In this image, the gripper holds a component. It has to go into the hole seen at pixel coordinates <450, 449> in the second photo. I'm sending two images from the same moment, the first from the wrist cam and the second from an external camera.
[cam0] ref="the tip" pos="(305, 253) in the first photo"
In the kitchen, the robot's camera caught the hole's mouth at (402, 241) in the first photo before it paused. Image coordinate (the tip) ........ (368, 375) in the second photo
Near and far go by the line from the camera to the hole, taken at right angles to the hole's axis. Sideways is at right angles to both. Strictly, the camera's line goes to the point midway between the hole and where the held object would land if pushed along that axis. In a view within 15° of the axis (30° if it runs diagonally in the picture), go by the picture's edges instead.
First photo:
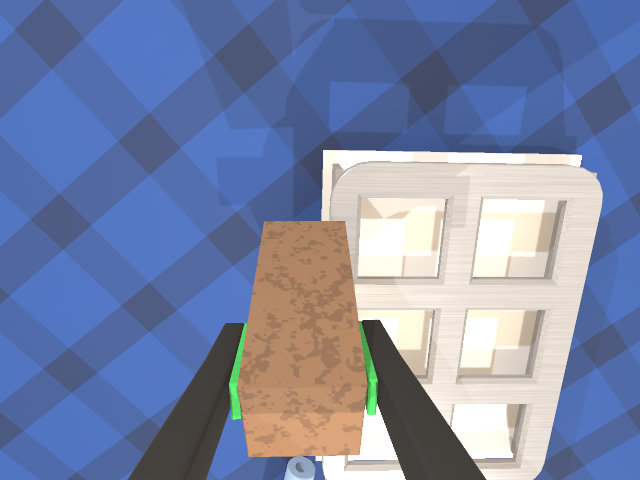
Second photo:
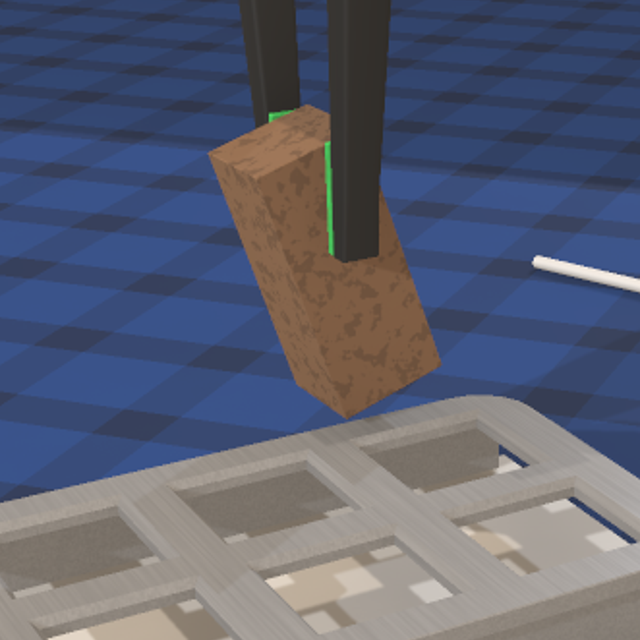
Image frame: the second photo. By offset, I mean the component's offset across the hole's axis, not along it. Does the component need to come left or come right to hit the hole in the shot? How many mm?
Right, 22 mm

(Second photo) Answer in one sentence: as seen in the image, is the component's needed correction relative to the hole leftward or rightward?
Its needed correction is rightward.

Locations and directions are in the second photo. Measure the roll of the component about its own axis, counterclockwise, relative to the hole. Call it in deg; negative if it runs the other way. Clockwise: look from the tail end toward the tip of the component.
1

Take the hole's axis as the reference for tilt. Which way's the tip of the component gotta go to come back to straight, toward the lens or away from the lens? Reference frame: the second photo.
Toward
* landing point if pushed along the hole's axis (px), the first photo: (304, 247)

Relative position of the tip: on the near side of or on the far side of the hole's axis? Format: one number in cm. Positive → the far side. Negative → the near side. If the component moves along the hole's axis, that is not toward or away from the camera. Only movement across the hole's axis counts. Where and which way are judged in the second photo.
3.6

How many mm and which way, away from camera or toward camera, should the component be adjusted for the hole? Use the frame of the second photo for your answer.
36 mm toward the camera.
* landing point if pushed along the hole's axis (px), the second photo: (369, 400)
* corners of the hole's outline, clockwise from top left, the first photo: (362, 198), (449, 199), (440, 280), (358, 280)
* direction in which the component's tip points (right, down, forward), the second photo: [0.25, 0.86, 0.44]
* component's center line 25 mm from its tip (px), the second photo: (341, 300)
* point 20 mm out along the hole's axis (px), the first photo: (414, 256)
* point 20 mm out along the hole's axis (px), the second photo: (448, 380)

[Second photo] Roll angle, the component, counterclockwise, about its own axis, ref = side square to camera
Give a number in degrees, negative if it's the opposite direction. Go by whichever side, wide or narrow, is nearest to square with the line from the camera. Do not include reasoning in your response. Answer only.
19
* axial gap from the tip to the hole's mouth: 0.7 cm

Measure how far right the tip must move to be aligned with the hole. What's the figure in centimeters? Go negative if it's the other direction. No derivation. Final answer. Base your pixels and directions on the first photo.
4.0

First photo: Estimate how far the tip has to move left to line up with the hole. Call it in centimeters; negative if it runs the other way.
-4.0
